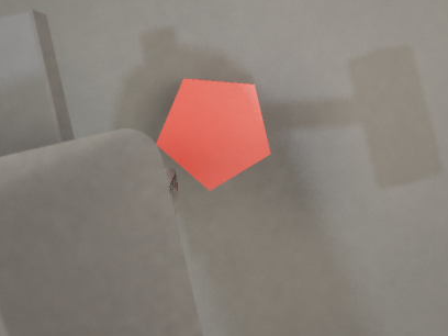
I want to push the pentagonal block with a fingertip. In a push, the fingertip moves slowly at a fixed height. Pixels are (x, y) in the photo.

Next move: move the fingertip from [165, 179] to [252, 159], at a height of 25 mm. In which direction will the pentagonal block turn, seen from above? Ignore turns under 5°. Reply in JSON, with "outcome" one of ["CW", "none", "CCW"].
{"outcome": "CCW"}
